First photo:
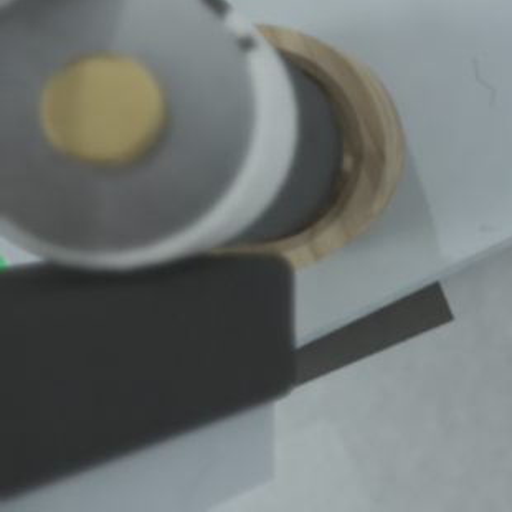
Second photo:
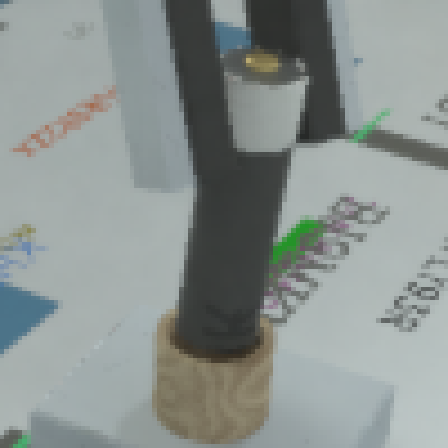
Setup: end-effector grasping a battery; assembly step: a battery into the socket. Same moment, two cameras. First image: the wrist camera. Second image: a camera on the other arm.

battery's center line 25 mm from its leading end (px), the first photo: (200, 136)
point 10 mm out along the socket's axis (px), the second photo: (219, 283)
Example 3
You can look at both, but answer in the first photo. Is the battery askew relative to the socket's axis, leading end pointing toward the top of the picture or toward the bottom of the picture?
down
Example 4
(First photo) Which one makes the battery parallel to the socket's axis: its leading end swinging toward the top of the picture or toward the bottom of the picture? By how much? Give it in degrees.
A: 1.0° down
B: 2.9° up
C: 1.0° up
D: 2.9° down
B
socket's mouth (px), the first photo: (255, 151)
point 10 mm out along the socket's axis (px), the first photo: (227, 152)
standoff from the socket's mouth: 1 mm
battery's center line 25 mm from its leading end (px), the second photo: (237, 204)
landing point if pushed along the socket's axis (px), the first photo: (254, 150)
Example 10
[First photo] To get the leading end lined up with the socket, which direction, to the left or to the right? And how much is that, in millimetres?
0 mm
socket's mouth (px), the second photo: (215, 333)
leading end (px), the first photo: (253, 150)
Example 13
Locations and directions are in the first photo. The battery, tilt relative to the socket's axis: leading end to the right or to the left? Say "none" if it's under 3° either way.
left
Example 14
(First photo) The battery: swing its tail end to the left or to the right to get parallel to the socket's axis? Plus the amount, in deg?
left, 4.1°
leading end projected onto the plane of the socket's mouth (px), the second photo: (215, 333)
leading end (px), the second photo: (216, 329)
